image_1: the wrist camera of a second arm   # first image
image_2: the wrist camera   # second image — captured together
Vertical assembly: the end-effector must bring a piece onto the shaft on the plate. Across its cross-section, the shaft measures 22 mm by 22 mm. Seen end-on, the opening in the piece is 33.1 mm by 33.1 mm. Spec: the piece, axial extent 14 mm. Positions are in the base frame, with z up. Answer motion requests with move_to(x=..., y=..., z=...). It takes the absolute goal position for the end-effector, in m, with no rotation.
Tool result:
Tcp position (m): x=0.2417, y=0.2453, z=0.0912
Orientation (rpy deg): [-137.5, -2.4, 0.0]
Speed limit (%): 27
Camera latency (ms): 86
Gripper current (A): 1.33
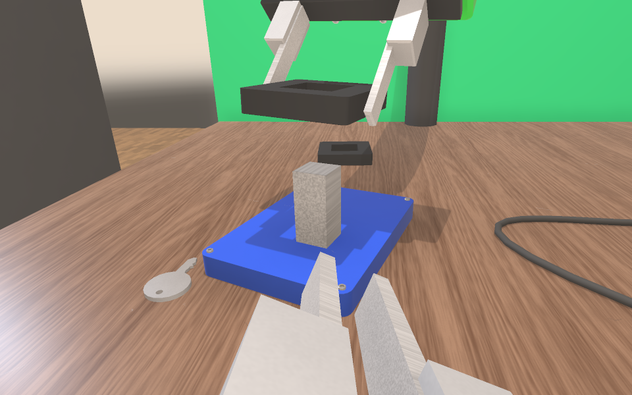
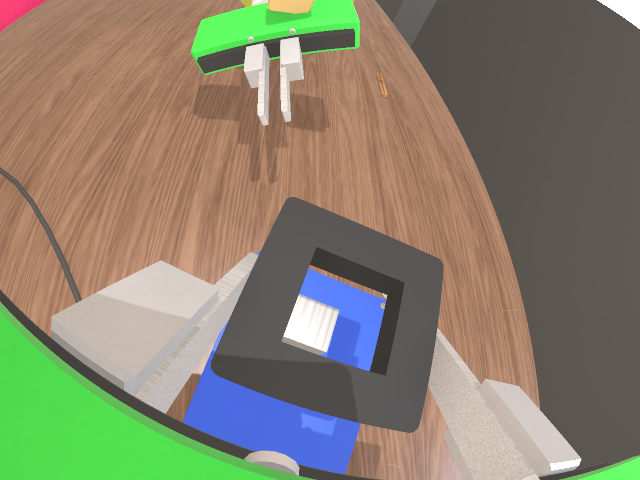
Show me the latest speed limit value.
27%
